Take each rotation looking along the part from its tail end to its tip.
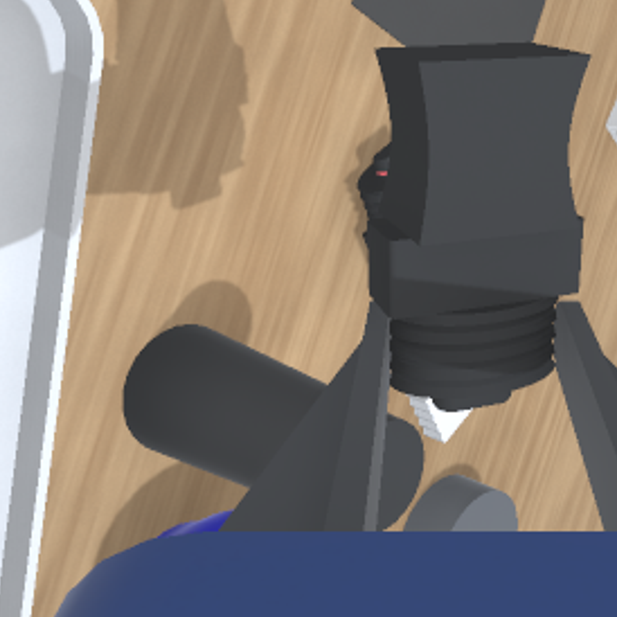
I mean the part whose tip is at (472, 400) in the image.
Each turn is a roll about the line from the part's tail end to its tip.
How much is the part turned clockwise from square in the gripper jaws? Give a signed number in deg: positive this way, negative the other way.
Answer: -21
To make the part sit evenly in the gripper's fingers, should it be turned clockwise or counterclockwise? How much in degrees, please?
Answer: Clockwise, 21 degrees
